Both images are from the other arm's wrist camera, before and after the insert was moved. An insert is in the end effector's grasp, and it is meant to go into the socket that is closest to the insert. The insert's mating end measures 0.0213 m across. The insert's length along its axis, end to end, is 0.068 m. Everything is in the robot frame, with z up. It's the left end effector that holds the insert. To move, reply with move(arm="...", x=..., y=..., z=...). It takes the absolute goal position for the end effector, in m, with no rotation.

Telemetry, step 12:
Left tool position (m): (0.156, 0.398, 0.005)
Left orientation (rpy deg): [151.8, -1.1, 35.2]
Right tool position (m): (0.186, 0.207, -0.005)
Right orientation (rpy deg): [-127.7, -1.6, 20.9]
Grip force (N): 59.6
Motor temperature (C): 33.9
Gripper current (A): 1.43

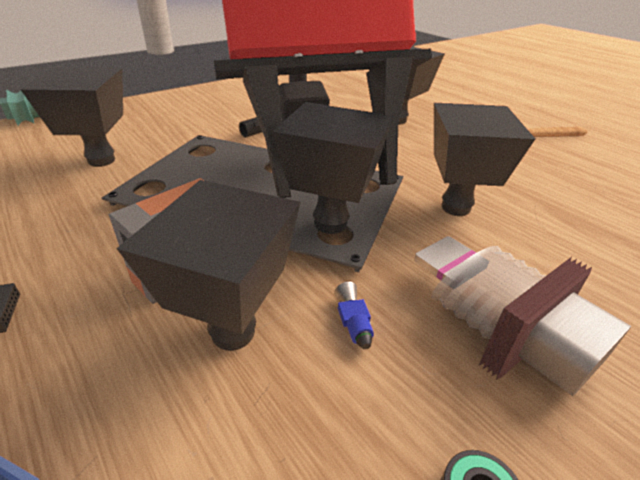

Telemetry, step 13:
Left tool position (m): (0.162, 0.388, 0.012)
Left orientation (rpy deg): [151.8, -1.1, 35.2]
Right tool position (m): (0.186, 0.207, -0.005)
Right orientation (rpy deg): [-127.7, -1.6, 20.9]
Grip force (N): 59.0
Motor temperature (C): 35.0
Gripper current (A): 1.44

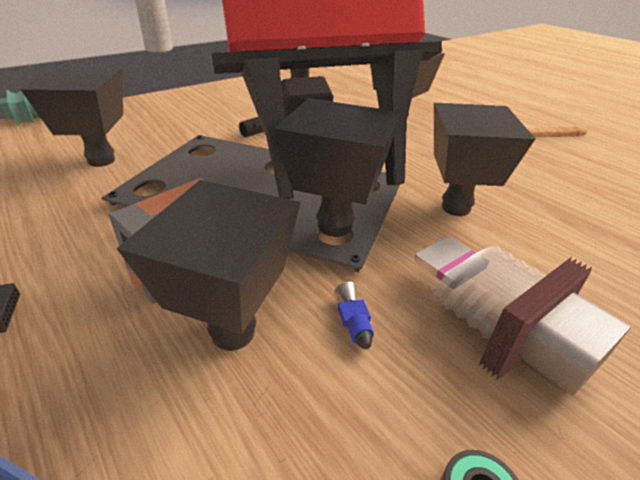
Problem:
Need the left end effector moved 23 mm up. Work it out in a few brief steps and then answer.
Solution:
Now at (0.162, 0.388, 0.012)
Move by (0.000, 0.000, 0.023)
x: 0.162 + 0.000 = 0.162
y: 0.388 + 0.000 = 0.388
z: 0.012 + 0.023 = 0.035
=> move(arm="left", x=0.162, y=0.388, z=0.035)
